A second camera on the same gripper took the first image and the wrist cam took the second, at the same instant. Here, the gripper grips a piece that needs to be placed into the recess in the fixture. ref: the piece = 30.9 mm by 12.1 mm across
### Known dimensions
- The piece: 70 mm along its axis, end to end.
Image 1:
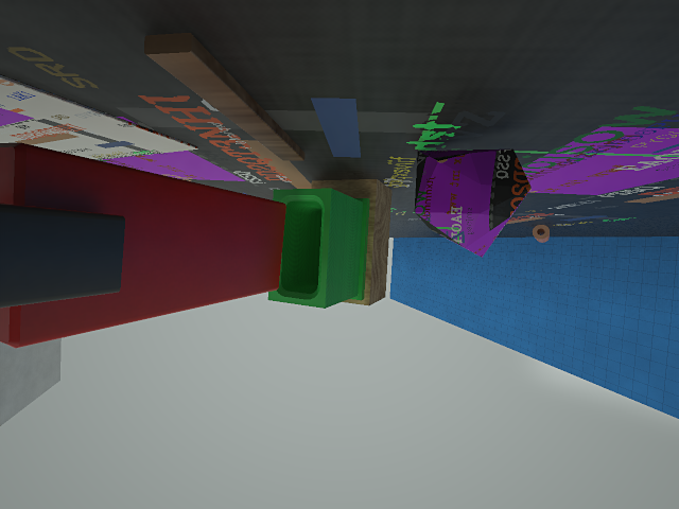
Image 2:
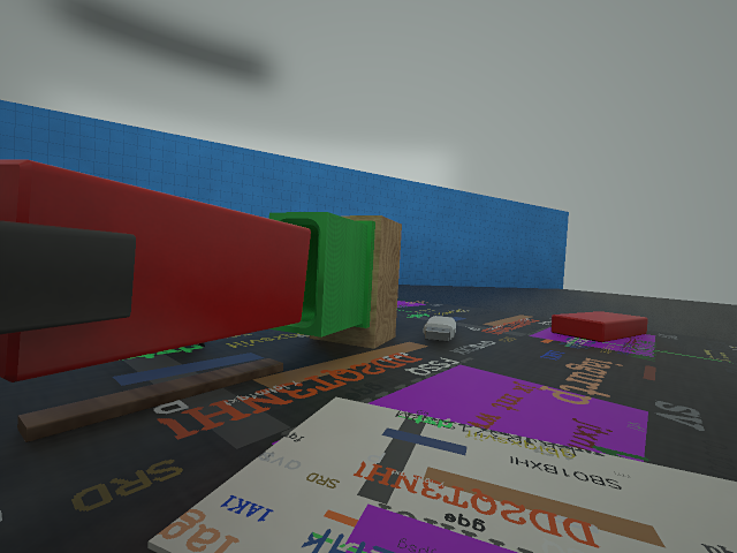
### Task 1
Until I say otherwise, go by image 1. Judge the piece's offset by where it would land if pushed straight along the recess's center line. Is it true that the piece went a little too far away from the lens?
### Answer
Yes
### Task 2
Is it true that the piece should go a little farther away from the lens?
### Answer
No
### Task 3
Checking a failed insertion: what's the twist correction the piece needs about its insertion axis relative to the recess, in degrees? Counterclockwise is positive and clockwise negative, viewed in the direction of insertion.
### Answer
3.5°
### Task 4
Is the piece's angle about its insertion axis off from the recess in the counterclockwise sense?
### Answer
No.
